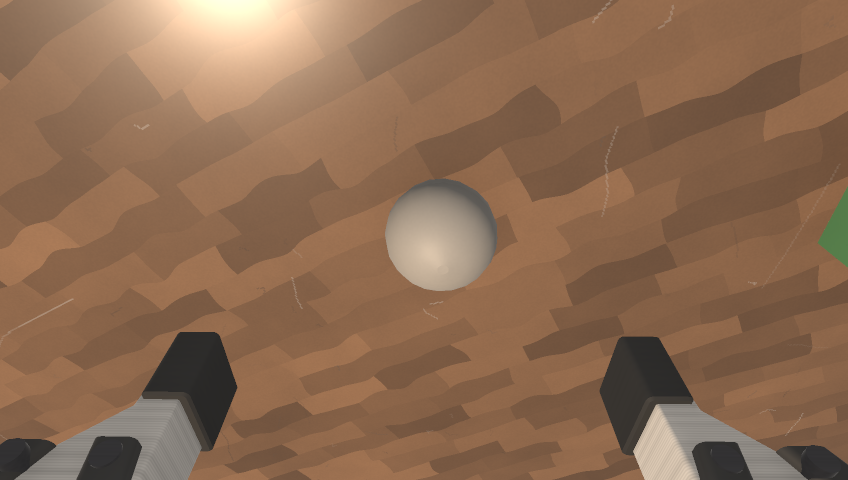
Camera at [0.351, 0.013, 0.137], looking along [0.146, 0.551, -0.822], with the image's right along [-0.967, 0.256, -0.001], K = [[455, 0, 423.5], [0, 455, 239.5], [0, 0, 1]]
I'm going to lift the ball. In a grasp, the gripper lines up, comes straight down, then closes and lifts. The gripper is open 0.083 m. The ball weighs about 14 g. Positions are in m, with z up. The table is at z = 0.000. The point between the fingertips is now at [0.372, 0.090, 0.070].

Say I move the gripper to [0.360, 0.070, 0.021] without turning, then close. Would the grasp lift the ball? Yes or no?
No

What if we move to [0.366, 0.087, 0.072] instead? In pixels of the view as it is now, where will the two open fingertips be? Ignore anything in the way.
[245, 353] and [638, 357]

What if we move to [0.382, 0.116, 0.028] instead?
[286, 317] and [537, 320]

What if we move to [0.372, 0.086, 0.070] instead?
[221, 350] and [606, 354]

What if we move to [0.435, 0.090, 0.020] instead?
[109, 274] and [362, 277]

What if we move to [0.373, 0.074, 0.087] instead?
[144, 378] and [628, 383]

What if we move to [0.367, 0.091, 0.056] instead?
[271, 314] and [609, 318]

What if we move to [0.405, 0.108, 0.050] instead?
[181, 365] and [469, 368]

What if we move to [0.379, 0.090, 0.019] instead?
[267, 236] and [531, 239]
